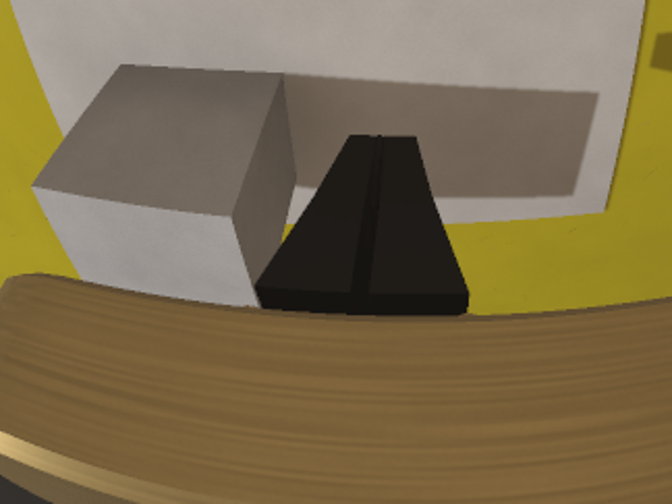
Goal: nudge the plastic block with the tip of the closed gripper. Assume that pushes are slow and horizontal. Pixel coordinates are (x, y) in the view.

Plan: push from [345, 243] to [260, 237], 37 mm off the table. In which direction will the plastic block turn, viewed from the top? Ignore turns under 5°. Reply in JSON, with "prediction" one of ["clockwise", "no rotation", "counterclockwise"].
{"prediction": "clockwise"}
